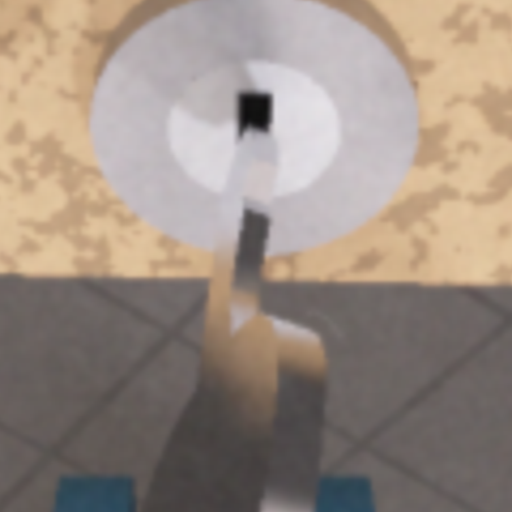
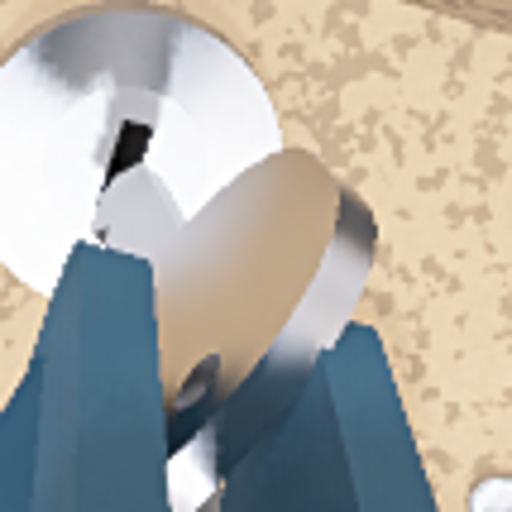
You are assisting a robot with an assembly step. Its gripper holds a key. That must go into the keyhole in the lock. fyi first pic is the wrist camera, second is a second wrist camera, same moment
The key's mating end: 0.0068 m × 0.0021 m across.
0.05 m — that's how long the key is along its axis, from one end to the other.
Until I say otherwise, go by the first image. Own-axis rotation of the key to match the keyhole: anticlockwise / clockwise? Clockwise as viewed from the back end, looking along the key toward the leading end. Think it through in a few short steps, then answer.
Across its leading end, its midline runs from (242, 135) to (268, 145)
Matched to the keyhole, that would run from (241, 139) to (270, 141)
So it's rolled about 22° clockwise
Answer: Anticlockwise

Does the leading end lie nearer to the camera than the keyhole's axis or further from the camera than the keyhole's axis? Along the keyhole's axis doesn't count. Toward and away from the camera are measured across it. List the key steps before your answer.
The first image: leading end at (255, 140), keyhole at (254, 132)
The second image: leading end at (118, 194), keyhole at (124, 166)
Let g be the gap along the axis, d the offset away from the first image's camera, and s the offset to the right in the first image
s ≈ 0.2 mm
In the first image it looks 0.6 mm out along the axis: 0.62 g + 0.78 d = 0.6
In the second image it looks 2.0 mm out along the axis: 0.32 g - 0.85 d - 0.42 s = 2.0
Solving: g = 2.7 mm, d = -1.4 mm
Answer: Nearer

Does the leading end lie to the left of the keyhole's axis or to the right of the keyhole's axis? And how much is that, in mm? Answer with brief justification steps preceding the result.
Leading end at (255, 140), keyhole at (254, 132)
Gap along the axis ≈ 2.7 mm
Pushed straight in, it lands at (256, 116)
Its miss has a component of 2.1 px to the right
Scale that way ≈ 13.43 px/mm
Offset = 2.1 / 13.43 = 0.2 mm
Answer: Right, 0.2 mm

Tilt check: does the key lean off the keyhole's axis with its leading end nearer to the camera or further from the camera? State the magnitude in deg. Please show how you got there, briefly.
If it were straight, the key would be seen about 39° from end-on
It's seen about 44° from end-on
Its back end leans 44 - 39 = 5° further from the camera, so its leading end points nearer to the camera
Answer: Nearer, 5°

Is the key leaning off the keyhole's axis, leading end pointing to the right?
Yes

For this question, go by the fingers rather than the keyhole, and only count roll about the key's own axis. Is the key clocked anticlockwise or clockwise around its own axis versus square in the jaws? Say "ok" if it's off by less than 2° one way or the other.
Clockwise
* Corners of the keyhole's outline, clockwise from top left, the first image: (236, 91), (272, 92), (270, 171), (235, 170)
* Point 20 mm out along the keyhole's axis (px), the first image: (248, 318)
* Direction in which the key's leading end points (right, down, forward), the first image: [0.09, -0.82, 0.56]
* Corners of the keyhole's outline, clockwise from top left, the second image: (123, 117), (155, 127), (126, 214), (94, 204)
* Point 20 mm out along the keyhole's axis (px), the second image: (138, 256)
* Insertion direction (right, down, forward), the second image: [-0.06, -0.40, 0.92]
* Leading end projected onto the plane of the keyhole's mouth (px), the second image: (117, 182)

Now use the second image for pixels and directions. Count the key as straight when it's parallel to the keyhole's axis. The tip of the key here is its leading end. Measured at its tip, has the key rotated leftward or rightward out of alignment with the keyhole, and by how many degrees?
Leftward, 5°

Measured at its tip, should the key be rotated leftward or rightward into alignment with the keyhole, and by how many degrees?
Rightward, 5°

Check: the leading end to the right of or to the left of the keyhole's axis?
Left
